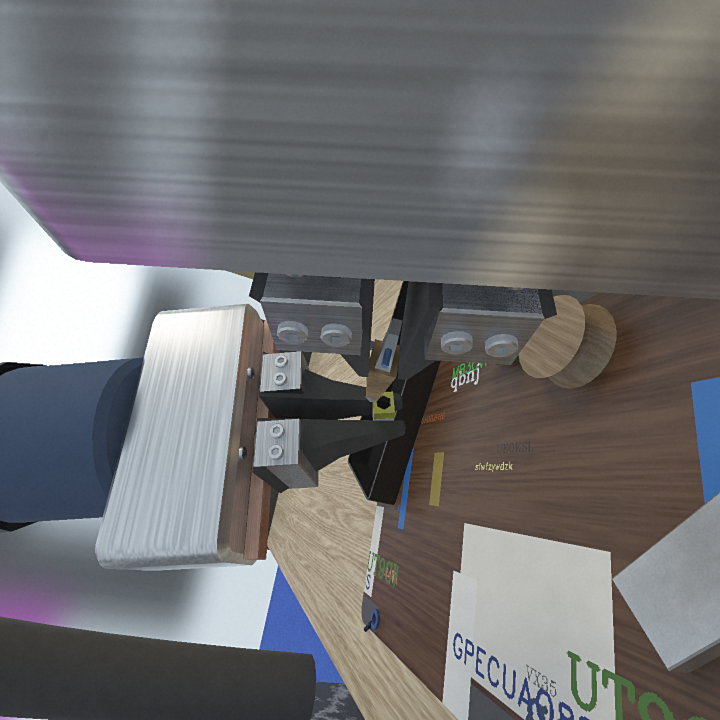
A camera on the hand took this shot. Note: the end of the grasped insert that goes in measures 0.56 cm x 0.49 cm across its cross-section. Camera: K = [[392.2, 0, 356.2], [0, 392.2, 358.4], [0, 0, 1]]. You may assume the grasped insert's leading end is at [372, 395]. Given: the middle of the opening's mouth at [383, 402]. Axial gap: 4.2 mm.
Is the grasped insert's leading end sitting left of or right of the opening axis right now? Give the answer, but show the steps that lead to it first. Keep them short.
Tip at [372, 395], opening at [383, 402]
Gap along the axis ≈ 4.2 mm
Pushed straight in, it lands at [372, 400]
Its miss has a component of 11.4 px left
Scale that way ≈ 2.54 px/mm
Offset = 11.4 / 2.54 = 4.5 mm
Final answer: left
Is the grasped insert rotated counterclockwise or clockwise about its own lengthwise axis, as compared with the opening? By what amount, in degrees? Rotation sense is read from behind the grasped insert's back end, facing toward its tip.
clockwise, 17 deg
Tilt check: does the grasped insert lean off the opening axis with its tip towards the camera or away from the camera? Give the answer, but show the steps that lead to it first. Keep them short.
Tip at [372, 395]
50 mm back along its center line: [393, 333]
If it were straight, that would be at [372, 320]
The difference has a component of 10.8 px towards the camera
At about 3.04 px/mm, that's 10.8 / 3.04 = 3.6 mm
Its back end leans asin(3.6 / 50) = 4° that way, so its tip points away from the camera
Final answer: away
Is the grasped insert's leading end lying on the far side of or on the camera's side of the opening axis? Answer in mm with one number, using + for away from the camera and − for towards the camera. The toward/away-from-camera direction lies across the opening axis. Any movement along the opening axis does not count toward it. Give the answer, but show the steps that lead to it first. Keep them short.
Tip at [372, 395], opening at [383, 402]
Gap along the axis ≈ 4.2 mm
Pushed straight in, it lands at [372, 400]
Its miss has a component of 1.8 px away from the camera
Scale that way ≈ 2.34 px/mm
Offset = 1.8 / 2.34 = 0.8 mm
Final answer: +0.8
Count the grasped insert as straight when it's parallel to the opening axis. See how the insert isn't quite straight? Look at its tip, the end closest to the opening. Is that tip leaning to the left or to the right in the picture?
Left
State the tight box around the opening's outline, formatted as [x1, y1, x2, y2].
[376, 395, 390, 409]
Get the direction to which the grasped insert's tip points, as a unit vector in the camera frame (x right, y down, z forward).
[-0.08, 0.42, 0.90]
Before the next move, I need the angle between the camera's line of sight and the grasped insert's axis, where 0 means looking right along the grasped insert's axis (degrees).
21 deg
